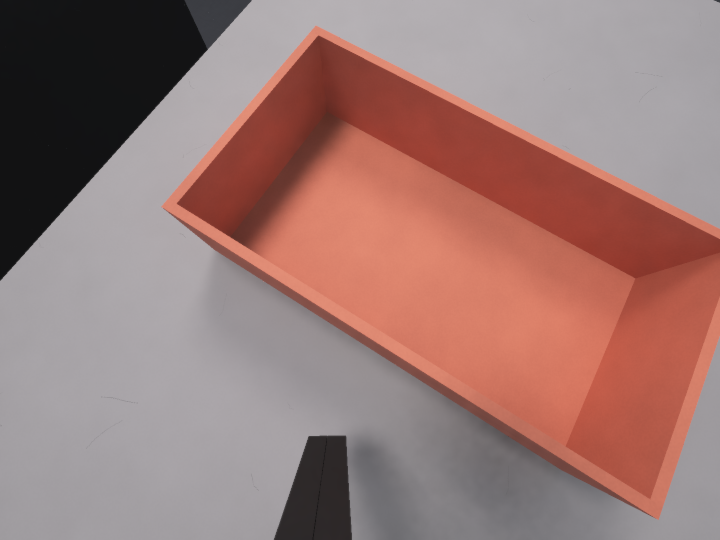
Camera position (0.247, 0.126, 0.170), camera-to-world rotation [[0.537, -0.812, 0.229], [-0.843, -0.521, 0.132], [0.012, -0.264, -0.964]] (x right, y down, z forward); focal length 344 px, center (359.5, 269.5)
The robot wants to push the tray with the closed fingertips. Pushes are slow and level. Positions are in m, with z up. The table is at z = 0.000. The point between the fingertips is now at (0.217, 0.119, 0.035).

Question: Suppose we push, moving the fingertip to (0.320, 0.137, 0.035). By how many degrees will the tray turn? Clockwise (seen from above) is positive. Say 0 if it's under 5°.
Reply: 18
